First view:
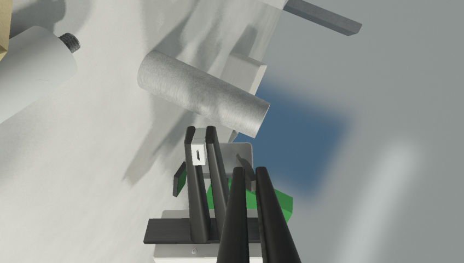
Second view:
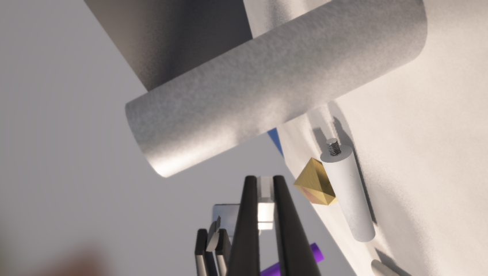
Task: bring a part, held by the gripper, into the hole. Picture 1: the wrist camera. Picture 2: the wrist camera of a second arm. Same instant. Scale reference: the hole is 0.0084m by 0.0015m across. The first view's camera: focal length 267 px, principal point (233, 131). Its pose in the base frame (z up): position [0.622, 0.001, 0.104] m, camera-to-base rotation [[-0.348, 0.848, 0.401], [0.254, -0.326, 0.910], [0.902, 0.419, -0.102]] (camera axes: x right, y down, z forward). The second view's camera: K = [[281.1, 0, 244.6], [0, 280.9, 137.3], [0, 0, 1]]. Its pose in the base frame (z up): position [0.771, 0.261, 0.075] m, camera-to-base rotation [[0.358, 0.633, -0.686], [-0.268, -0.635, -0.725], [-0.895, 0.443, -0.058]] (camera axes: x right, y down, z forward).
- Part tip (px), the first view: (236, 158)
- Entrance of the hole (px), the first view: (198, 154)
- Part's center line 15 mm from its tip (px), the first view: (245, 173)
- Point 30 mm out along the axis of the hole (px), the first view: (190, 186)
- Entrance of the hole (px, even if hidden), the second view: (264, 216)
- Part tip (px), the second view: (219, 221)
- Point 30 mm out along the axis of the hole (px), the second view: (262, 244)
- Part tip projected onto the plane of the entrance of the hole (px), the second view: (219, 219)
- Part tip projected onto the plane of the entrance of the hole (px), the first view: (236, 156)
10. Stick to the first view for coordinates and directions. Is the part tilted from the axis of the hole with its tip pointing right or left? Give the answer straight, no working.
Left
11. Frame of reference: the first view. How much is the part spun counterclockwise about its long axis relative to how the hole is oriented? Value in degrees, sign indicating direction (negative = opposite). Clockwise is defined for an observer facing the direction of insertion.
0
